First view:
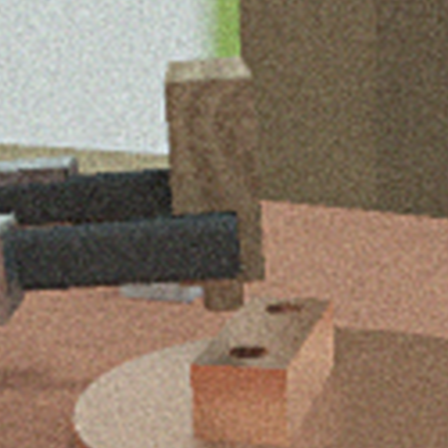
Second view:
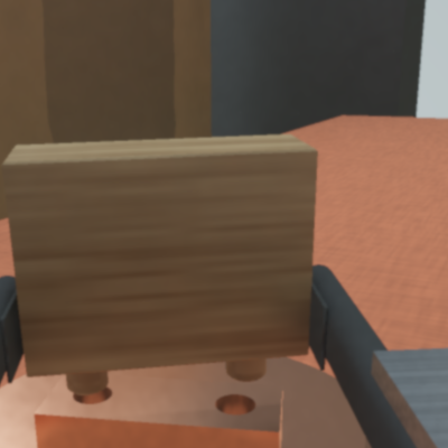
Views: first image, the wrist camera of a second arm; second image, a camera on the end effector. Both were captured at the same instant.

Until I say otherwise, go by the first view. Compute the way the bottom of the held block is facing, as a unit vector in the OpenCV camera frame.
[0.06, 0.96, 0.27]

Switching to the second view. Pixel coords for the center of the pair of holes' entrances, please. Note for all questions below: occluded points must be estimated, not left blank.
(162, 399)

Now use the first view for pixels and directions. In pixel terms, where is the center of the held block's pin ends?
(221, 287)

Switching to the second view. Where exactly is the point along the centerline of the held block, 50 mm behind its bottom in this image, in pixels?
(160, 150)

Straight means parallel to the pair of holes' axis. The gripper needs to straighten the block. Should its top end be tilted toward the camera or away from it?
away

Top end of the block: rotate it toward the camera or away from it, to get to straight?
Away

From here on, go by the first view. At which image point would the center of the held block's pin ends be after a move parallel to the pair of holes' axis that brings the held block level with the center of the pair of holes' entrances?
(223, 331)

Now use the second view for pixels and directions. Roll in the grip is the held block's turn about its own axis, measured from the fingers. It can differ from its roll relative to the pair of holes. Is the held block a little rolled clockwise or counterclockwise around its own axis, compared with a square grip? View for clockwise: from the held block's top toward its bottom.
Counterclockwise

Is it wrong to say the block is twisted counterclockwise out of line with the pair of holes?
No

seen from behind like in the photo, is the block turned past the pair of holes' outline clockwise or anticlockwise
anticlockwise

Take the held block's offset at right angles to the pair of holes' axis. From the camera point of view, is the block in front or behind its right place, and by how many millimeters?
In front, 10.3 mm

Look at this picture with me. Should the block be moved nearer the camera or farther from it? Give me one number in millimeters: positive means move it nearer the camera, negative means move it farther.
-10.3 mm

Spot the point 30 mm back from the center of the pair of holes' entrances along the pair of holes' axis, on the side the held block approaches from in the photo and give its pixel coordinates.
(158, 279)

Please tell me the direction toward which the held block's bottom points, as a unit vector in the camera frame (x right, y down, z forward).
[0.02, 0.94, 0.34]

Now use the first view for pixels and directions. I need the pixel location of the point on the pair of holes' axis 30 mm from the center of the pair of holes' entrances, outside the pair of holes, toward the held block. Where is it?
(264, 202)

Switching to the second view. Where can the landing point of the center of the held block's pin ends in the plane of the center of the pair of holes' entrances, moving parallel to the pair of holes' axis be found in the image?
(169, 421)

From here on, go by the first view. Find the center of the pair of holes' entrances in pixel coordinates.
(267, 328)

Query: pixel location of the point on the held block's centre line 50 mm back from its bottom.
(205, 70)

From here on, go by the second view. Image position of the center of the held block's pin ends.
(168, 379)

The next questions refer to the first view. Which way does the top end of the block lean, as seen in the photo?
Left

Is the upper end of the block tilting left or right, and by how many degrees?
Left, 3 degrees
